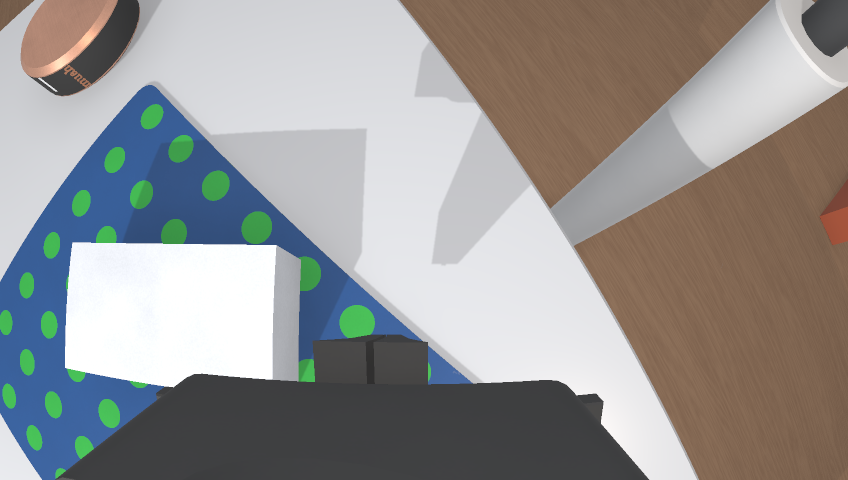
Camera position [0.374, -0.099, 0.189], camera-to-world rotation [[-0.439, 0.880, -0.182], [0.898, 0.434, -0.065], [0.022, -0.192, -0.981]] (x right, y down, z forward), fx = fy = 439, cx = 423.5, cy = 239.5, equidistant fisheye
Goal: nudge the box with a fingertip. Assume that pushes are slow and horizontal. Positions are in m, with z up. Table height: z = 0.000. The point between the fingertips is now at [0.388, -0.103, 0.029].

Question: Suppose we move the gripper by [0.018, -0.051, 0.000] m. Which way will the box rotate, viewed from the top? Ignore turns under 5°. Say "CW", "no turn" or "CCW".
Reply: no turn

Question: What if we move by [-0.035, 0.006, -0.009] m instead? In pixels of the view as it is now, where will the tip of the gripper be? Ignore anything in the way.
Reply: [441, 279]

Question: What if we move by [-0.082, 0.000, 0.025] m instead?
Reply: [491, 137]

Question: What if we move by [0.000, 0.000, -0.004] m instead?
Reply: [387, 354]
